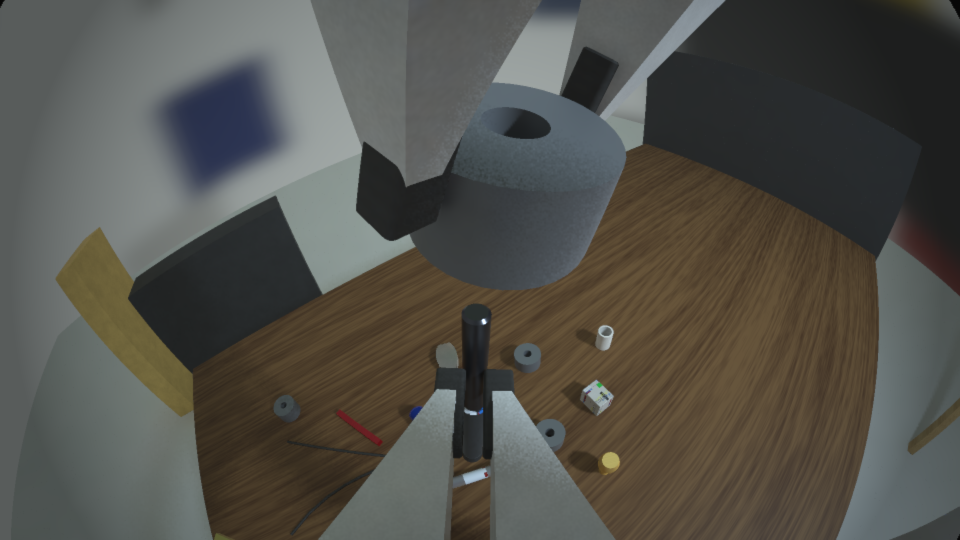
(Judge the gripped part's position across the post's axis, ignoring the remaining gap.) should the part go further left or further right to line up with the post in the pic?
further left
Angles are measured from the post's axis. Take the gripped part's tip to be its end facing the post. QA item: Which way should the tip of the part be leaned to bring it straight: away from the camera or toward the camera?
The tip should be leaned 12° toward the camera.
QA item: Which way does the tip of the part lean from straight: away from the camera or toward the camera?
The tip leans 12° away from the camera.
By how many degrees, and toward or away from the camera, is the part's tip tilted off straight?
12 degrees, away from the camera.
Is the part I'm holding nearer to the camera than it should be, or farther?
It's nearer than it should be.
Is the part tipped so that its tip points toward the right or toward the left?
Its tip points toward the left.
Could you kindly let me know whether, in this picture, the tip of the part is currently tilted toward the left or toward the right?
The tip is tilted toward the left.
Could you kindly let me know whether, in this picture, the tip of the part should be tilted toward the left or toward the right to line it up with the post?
The tip should be tilted toward the right.
